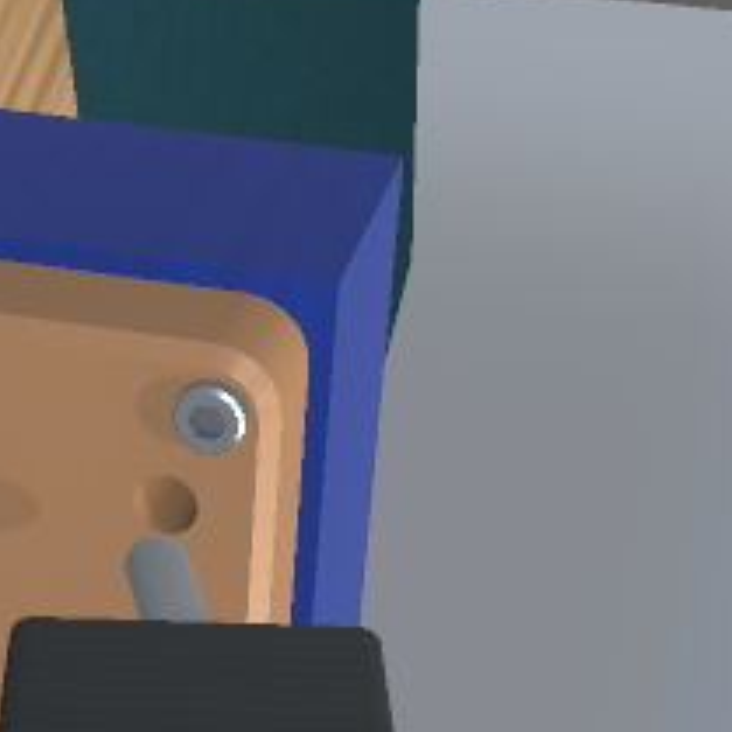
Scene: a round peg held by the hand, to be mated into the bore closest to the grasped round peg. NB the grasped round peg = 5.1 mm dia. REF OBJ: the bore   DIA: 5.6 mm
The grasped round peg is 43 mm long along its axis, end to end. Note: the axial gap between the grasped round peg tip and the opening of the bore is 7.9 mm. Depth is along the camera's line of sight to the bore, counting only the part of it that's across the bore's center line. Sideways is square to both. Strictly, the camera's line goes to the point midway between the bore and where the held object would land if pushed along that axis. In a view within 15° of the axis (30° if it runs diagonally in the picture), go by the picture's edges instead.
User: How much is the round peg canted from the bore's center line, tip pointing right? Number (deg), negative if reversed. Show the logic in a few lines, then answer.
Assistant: Tip at [155, 562]
10 mm back along its center line: [177, 628]
If it were straight, that would be at [122, 624]
The difference has a component of 50.0 px right
At about 12.97 px/mm, that's 50.0 / 12.97 = 3.9 mm
Its tail end leans asin(3.9 / 10) = 23° that way, so its tip points left
Final answer: -23
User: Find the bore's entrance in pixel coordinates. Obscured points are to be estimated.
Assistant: [165, 505]
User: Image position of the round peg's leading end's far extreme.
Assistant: [143, 588]
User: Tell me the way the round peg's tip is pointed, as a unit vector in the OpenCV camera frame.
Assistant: [-0.18, -0.52, 0.83]
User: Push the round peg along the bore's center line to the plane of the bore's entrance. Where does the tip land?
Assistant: [180, 518]
